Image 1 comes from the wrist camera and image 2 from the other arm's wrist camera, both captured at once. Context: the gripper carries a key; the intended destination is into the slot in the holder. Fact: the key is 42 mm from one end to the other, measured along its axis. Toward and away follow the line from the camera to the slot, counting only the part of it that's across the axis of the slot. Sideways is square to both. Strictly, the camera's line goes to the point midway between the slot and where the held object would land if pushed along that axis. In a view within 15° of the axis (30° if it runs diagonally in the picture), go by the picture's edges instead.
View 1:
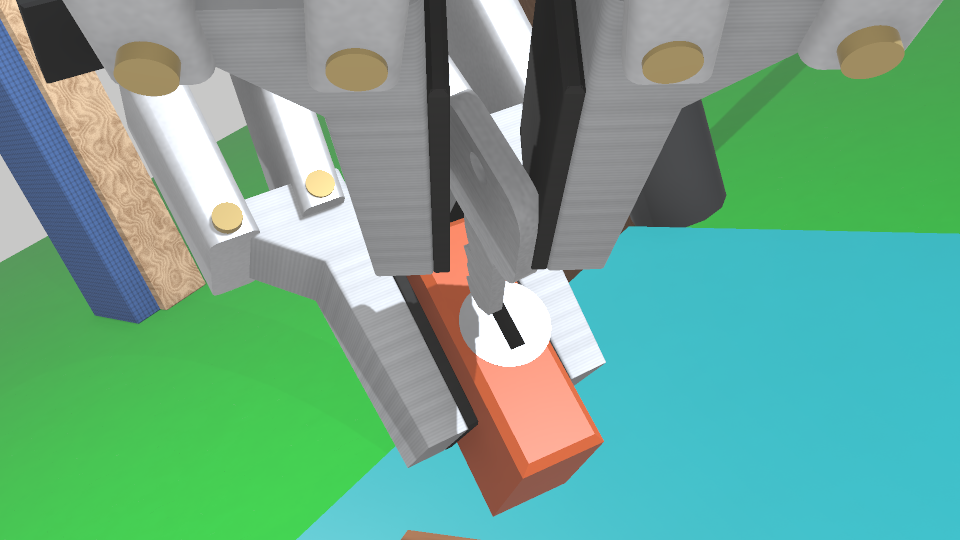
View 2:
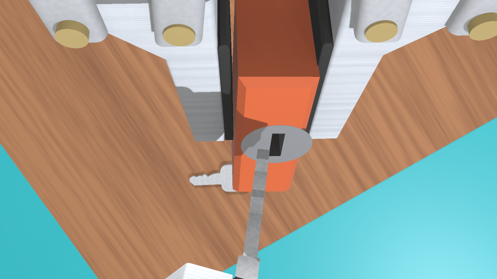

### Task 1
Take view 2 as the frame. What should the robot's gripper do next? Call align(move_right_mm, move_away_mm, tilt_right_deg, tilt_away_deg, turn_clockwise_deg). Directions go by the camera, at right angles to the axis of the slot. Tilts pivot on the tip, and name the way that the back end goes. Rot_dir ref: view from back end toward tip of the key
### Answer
align(2.6, 4.1, 9, 2, 2)
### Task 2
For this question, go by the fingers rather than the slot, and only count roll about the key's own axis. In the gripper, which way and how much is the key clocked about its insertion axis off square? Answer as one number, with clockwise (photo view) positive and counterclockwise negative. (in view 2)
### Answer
-25°
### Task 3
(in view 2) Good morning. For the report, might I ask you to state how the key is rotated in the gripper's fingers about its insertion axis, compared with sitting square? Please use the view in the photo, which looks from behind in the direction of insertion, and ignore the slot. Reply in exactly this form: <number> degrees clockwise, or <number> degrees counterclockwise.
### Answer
25 degrees counterclockwise
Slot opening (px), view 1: (505, 322)
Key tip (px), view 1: (481, 296)
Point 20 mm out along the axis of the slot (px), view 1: (535, 259)
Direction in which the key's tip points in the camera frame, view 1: [-0.03, 0.42, 0.91]
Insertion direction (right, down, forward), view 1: [-0.18, 0.47, 0.87]
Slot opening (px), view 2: (276, 145)
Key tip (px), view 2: (263, 152)
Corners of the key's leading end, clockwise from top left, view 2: (257, 148), (269, 150), (269, 156), (257, 155)
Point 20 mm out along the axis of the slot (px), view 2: (284, 241)
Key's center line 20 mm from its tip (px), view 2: (250, 255)
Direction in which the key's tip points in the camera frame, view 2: [0.12, -0.83, 0.55]
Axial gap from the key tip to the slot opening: 4.0 mm
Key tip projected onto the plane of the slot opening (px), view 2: (262, 134)
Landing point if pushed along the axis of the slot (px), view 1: (476, 308)
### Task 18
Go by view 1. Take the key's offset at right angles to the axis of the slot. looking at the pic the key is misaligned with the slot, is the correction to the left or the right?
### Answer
to the right
